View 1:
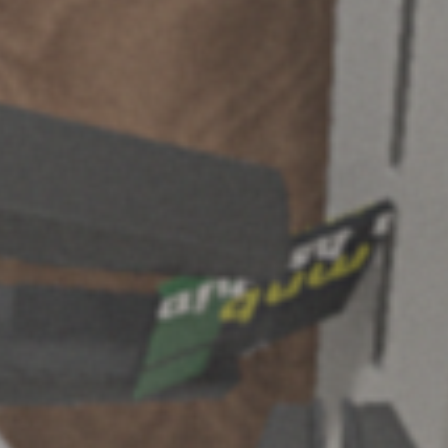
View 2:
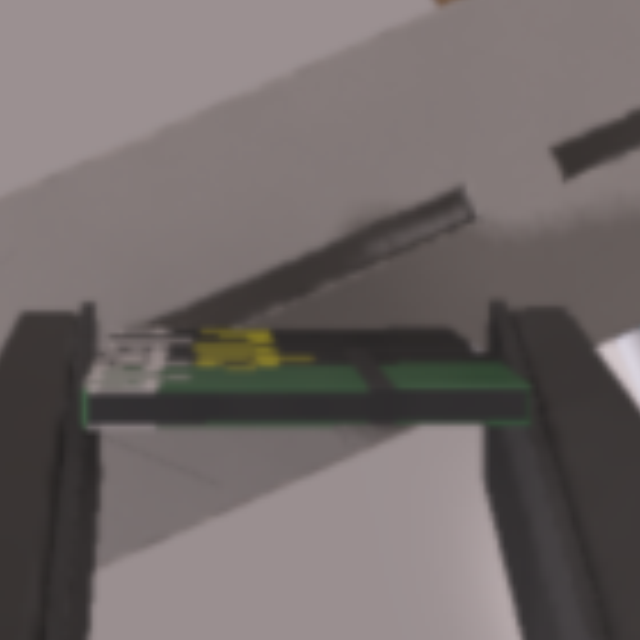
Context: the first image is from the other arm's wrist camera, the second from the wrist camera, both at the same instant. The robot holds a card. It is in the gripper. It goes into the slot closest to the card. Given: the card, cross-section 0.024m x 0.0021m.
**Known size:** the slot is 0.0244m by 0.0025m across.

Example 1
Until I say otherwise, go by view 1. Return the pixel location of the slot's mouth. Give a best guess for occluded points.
(381, 299)
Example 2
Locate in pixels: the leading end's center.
(365, 258)
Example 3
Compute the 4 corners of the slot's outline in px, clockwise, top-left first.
(382, 216), (395, 226), (380, 375), (369, 365)
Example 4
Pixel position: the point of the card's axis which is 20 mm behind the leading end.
(232, 311)
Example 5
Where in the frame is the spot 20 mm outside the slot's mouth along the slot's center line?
(250, 355)
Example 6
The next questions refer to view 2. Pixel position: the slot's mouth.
(316, 271)
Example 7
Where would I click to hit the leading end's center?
(280, 343)
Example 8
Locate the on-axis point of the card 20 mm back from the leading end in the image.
(295, 378)
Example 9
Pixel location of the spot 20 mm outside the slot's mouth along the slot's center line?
(337, 292)
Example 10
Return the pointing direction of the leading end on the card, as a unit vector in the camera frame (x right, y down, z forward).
[0.01, 0.16, 0.99]
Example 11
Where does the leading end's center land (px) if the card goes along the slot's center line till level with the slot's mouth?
(280, 343)
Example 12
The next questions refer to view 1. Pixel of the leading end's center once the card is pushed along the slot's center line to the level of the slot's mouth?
(366, 257)
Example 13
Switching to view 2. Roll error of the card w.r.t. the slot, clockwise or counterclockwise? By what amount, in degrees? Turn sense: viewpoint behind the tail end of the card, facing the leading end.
23 degrees clockwise
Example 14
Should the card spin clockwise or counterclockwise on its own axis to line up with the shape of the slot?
counterclockwise
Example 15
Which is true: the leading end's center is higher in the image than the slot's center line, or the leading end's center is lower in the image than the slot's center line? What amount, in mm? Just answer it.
5.0 mm lower
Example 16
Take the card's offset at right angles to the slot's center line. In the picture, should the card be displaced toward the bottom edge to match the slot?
No
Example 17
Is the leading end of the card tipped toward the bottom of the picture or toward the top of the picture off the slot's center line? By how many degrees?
0 degrees
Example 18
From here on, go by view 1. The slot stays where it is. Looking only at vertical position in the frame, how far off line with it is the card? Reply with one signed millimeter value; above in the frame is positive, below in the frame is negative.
+5.6 mm
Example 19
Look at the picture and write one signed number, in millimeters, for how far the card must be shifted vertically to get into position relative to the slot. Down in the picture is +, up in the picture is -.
+5.6 mm
